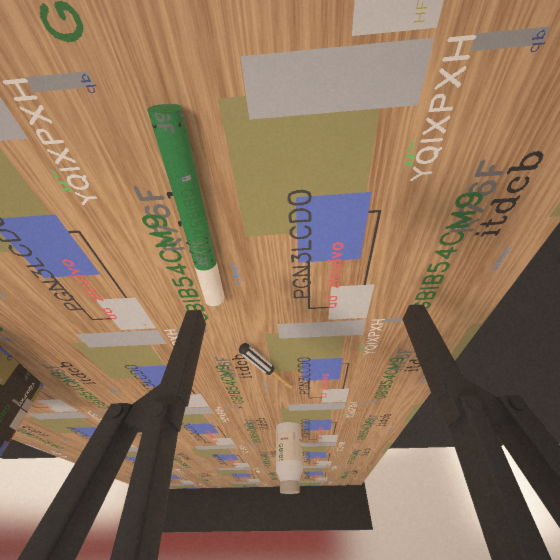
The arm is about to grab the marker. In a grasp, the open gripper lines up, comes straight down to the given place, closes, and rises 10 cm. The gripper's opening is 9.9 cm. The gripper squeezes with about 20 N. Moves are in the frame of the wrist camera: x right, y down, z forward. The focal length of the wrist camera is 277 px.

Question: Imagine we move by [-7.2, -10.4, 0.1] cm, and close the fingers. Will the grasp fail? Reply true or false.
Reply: false

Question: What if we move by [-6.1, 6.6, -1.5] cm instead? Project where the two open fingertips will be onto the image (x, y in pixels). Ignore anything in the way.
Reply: [56, 471] and [280, 467]

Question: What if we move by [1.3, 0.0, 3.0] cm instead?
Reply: [238, 310] and [404, 306]
